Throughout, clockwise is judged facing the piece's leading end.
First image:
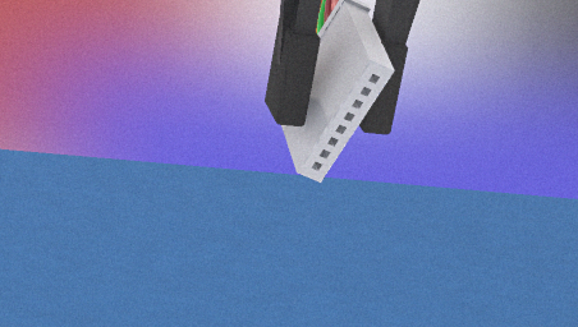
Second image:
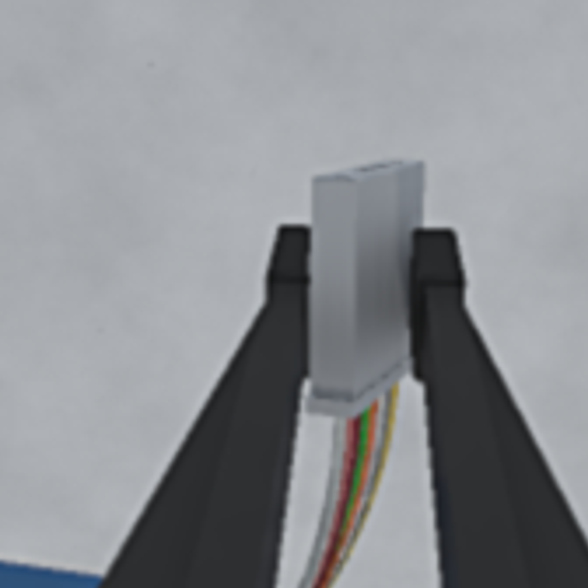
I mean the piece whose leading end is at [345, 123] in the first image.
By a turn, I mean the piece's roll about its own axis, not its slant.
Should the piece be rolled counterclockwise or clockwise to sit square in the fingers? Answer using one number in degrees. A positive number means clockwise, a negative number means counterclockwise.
-19
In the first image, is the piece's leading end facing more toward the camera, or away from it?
Toward
